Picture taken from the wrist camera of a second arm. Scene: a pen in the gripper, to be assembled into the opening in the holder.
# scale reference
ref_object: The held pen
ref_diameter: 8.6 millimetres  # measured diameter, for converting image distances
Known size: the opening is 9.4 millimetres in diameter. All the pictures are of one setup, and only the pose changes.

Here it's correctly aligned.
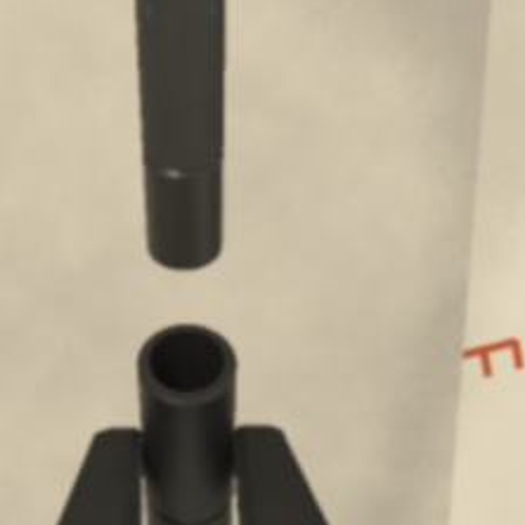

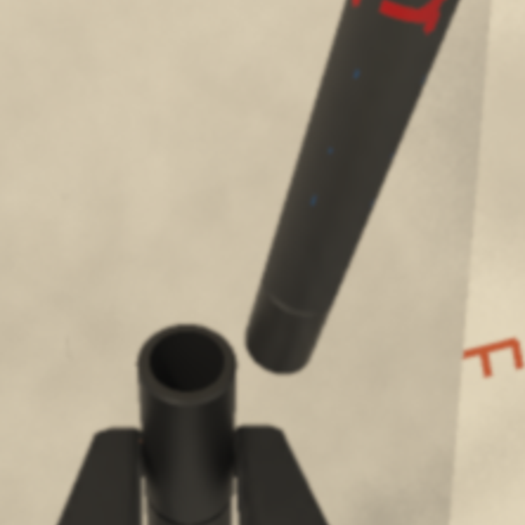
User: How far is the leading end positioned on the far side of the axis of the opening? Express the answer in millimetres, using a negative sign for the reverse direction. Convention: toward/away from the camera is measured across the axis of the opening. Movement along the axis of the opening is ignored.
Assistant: 2

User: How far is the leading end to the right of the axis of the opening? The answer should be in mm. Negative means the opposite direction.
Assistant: 11

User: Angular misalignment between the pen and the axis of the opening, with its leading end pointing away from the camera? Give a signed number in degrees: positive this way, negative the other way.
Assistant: 10

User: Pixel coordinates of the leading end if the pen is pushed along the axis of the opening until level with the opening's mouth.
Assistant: [276, 351]

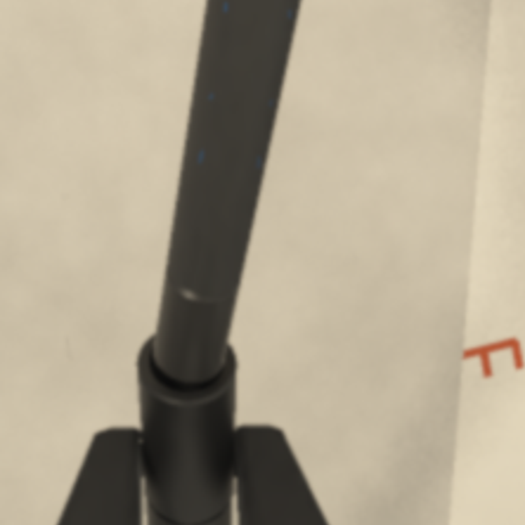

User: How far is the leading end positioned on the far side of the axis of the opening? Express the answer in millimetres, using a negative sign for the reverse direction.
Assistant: -2

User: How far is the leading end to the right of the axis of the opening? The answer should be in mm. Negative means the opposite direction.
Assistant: 0

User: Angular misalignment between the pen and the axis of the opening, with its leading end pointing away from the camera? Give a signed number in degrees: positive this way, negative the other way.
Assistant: -1

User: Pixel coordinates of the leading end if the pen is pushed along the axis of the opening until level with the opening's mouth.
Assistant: [188, 374]

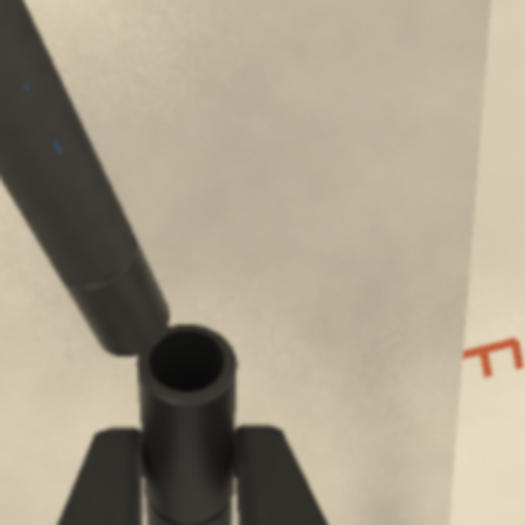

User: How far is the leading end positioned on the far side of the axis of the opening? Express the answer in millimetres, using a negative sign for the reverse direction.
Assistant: -6

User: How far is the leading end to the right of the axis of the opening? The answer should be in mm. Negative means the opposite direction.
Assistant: -6

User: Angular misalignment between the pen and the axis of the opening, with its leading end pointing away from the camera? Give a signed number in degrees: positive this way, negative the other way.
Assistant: 10

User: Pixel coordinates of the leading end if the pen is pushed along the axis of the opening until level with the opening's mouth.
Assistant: [139, 400]

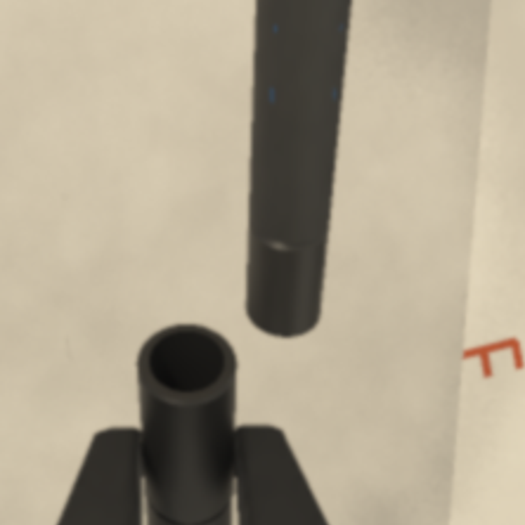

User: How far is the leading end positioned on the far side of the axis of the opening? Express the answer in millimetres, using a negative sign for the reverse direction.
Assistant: -2

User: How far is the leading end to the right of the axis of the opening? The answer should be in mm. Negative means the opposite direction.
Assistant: 11

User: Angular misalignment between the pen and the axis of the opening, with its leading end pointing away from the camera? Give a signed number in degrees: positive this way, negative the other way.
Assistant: 0

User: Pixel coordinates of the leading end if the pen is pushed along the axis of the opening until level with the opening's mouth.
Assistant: [278, 376]
